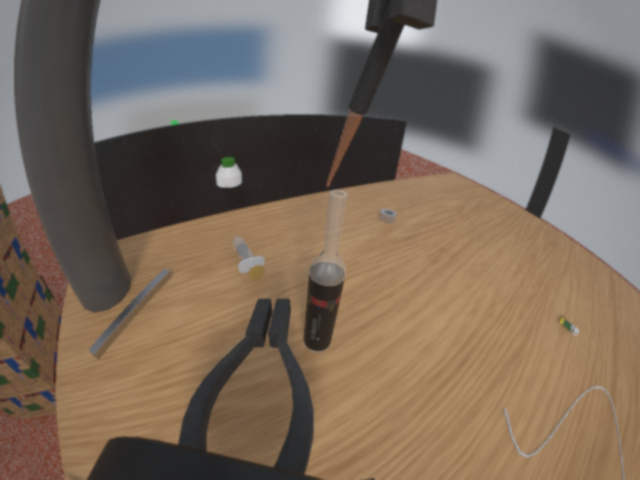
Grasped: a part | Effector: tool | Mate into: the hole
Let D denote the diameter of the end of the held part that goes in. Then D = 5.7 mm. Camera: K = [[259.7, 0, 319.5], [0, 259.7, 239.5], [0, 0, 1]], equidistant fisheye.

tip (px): (327, 186)
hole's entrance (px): (338, 193)
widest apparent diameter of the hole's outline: 12 px
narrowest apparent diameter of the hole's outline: 4 px
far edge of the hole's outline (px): (338, 191)
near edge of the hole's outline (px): (338, 195)
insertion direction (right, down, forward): [-0.09, 0.83, 0.55]
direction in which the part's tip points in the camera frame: [-0.28, 0.64, 0.71]
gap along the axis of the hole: 11.6 mm
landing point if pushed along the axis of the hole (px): (324, 208)
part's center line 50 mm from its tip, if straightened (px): (339, 76)
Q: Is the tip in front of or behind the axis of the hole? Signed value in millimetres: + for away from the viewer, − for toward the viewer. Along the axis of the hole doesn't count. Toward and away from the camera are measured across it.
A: -20.5
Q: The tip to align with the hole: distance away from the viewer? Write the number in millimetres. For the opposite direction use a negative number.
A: 20.5
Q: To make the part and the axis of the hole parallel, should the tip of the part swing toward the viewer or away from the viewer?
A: toward
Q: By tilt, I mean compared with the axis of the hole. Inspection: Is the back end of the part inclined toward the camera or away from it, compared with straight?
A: The back end is inclined 13° toward the camera.
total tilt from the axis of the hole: 18 deg
